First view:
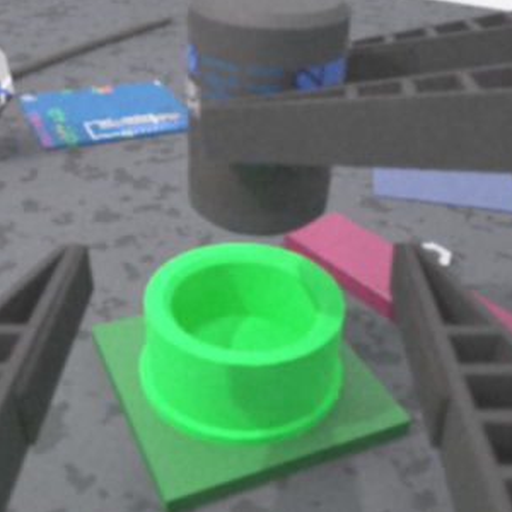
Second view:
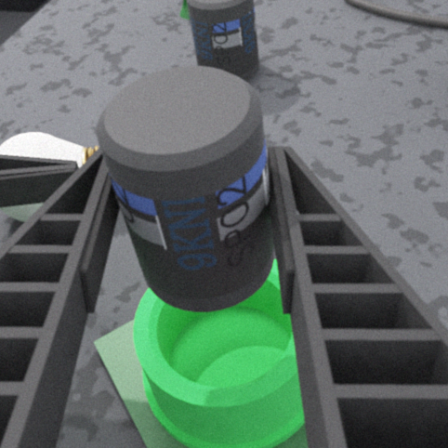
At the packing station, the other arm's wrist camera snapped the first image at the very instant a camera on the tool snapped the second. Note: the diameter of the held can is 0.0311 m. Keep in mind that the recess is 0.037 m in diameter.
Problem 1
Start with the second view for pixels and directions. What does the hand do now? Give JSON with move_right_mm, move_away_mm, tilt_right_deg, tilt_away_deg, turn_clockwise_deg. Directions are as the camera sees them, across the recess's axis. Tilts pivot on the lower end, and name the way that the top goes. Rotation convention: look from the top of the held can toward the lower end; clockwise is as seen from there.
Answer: {"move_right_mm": 0.4, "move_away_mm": 1.6, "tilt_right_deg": 0, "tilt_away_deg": 0, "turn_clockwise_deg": 0}
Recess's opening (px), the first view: [245, 297]
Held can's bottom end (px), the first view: [257, 204]
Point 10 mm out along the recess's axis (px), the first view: [247, 263]
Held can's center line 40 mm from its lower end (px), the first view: [268, 21]
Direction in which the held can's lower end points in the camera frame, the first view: [-0.05, 0.81, 0.58]
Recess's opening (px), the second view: [222, 318]
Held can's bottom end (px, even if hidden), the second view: [209, 261]
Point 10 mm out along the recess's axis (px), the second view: [218, 296]
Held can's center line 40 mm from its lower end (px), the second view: [180, 127]
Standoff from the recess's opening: 26 mm
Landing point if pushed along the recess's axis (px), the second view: [222, 324]
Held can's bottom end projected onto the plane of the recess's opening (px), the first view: [251, 298]

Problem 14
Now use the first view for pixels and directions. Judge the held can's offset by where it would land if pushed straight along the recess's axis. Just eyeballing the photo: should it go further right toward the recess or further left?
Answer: It should go further left.

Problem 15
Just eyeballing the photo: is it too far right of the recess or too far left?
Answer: It's too far right.
